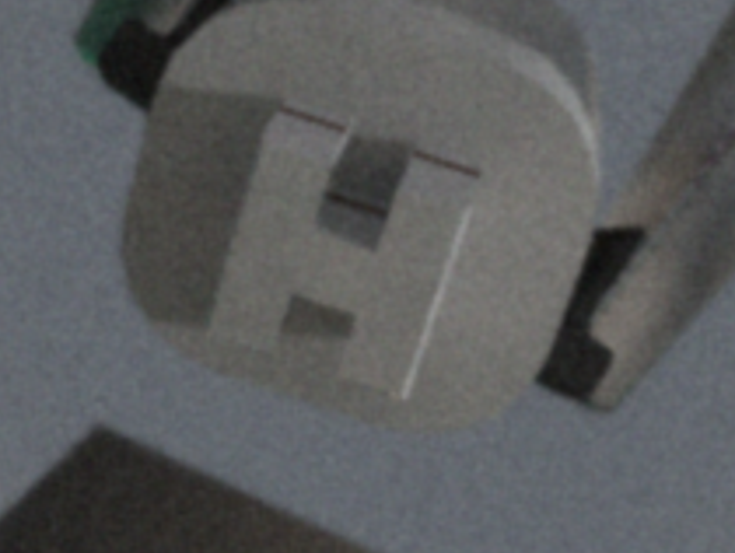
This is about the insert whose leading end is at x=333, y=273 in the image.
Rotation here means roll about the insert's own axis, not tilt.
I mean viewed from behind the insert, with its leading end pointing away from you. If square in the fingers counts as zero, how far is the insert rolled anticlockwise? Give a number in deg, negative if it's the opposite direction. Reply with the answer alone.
-17
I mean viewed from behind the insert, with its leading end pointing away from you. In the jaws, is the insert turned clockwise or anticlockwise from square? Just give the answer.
Clockwise
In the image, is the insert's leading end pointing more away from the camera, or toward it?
Toward
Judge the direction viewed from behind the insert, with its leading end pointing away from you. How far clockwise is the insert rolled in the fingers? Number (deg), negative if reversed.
+17
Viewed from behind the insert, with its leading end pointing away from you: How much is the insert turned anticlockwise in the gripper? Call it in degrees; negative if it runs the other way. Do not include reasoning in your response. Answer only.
-17
